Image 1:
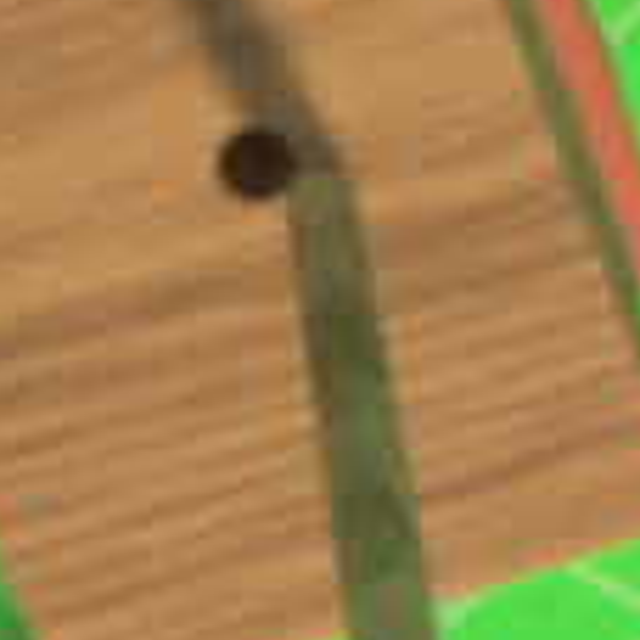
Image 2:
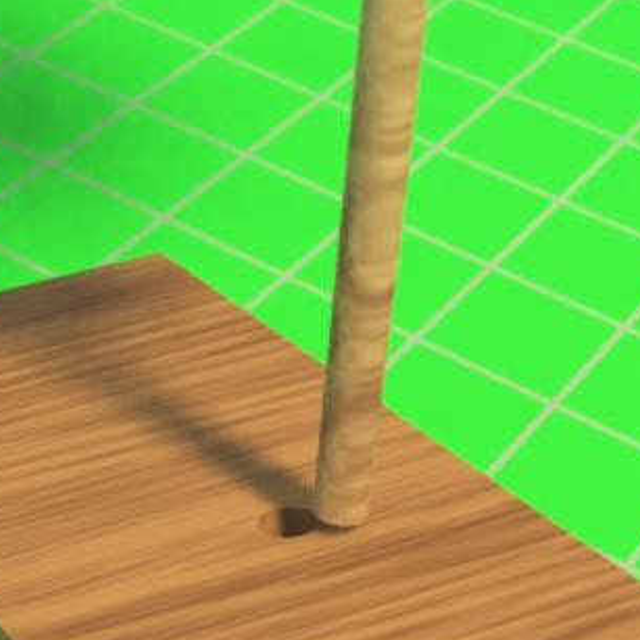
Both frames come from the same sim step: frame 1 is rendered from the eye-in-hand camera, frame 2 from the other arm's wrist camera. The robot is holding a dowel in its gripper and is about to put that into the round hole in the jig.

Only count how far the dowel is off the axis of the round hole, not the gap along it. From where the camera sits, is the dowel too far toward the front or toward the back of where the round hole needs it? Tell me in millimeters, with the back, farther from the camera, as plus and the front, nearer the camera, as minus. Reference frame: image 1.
+1.4 mm
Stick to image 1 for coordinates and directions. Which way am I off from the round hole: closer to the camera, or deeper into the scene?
Deeper into the scene.
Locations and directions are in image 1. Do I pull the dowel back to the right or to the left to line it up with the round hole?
left
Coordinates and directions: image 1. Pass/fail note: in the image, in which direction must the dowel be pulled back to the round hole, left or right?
Left
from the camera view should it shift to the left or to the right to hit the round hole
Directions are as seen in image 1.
to the left
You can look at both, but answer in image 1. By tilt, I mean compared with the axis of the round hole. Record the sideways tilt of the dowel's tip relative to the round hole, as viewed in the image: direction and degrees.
Left, 5°
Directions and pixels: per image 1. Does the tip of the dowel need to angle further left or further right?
Further right
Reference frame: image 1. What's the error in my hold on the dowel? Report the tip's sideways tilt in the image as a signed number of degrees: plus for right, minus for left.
-5°
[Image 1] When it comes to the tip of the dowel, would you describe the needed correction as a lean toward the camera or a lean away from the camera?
Away
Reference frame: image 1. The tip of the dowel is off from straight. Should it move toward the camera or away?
away
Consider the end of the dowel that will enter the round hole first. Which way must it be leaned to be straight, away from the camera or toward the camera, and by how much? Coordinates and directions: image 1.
Away from the camera, 9°
